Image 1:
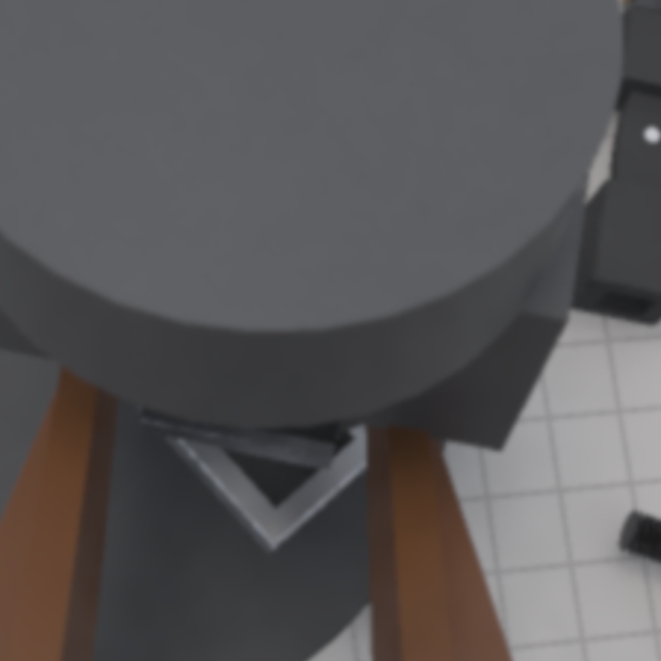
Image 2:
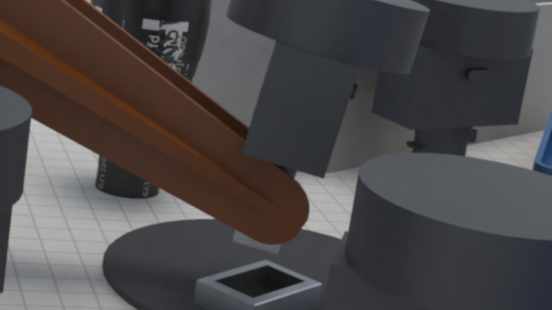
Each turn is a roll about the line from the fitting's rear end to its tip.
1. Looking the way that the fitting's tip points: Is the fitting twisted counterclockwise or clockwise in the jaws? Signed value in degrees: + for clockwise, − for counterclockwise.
10.3
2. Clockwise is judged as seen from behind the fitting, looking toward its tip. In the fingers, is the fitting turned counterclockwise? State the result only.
No
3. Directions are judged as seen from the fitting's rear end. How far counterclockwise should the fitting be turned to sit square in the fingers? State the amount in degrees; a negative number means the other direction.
10.3
